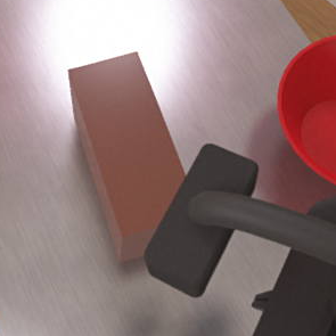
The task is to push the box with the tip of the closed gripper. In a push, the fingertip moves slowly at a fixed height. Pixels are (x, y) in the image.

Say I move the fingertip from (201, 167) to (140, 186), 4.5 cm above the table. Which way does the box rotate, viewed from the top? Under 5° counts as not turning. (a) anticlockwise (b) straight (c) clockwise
c
